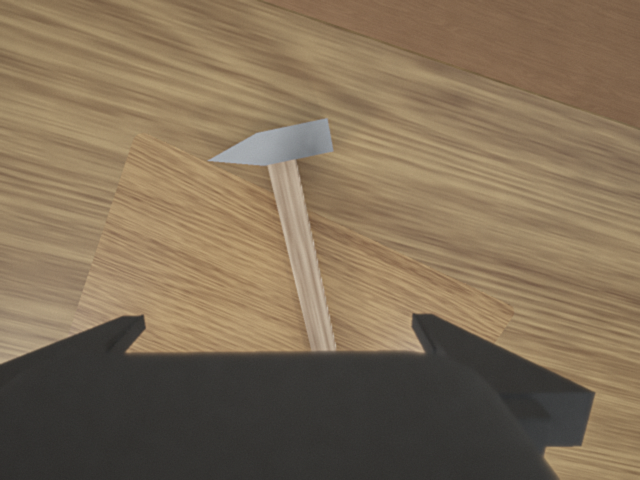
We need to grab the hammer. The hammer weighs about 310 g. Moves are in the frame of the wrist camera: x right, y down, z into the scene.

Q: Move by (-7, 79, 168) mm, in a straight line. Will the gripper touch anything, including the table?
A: No

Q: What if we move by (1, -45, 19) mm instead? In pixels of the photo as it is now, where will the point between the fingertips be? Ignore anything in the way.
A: (289, 187)

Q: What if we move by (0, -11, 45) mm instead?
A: (291, 271)
